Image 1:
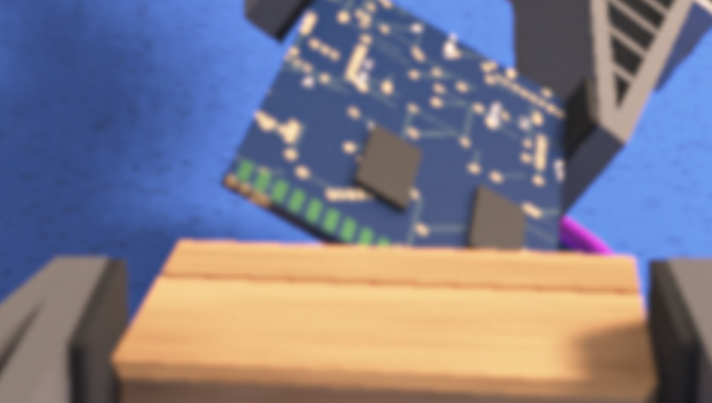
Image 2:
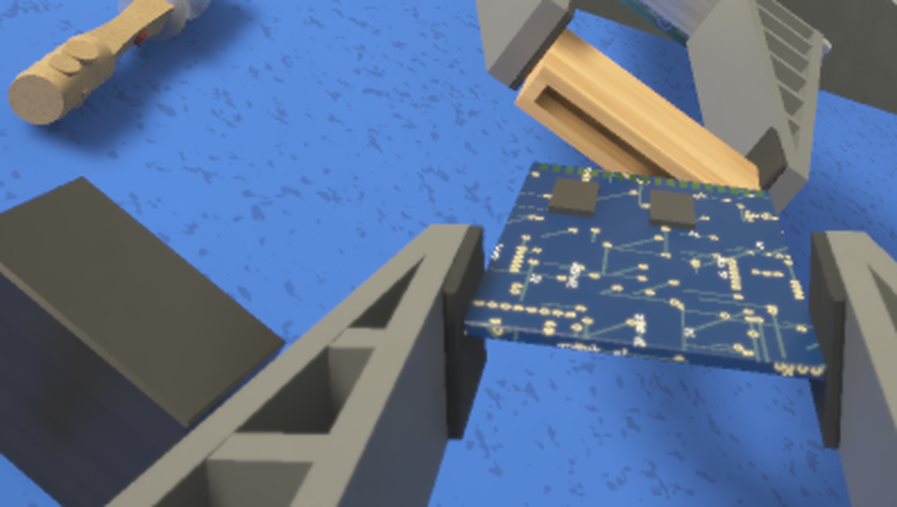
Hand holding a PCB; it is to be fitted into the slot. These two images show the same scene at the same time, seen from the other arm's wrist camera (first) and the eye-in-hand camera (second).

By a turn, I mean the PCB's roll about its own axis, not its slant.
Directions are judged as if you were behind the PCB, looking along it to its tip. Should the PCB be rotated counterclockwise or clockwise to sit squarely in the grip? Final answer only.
Counterclockwise

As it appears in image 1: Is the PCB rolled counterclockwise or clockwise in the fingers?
Counterclockwise
